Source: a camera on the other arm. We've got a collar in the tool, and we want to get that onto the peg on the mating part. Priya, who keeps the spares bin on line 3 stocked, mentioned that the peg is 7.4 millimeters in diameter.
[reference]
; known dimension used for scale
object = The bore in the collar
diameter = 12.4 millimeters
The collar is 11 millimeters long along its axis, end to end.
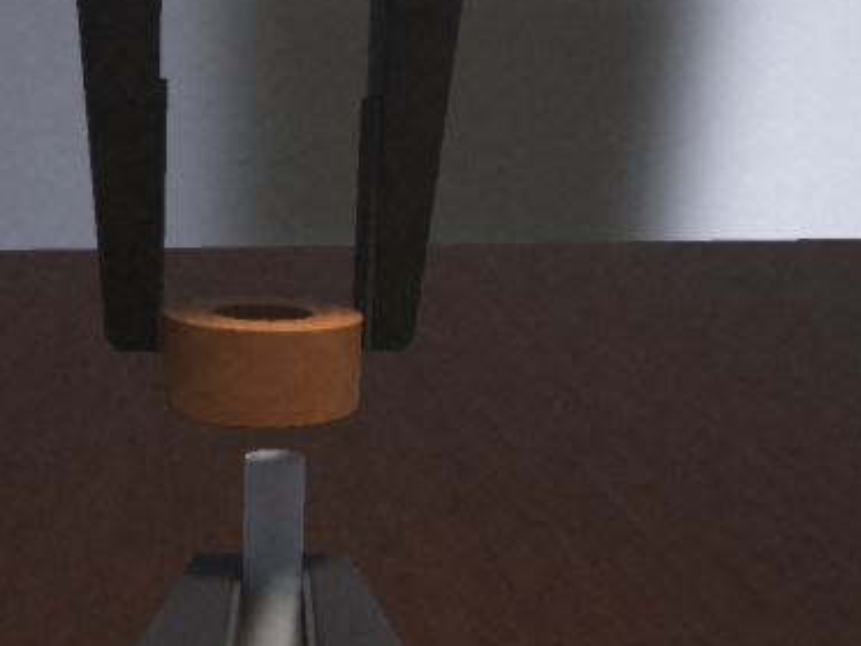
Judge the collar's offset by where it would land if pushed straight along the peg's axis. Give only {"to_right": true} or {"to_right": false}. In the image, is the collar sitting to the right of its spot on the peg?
{"to_right": false}

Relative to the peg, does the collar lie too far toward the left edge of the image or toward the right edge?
It lies too far toward the left edge.

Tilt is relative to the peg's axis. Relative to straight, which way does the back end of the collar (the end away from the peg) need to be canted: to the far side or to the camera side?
Far side

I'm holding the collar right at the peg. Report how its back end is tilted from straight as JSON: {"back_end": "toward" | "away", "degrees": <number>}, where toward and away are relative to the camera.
{"back_end": "toward", "degrees": 5}

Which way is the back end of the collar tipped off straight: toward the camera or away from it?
The back end is tipped toward the camera.
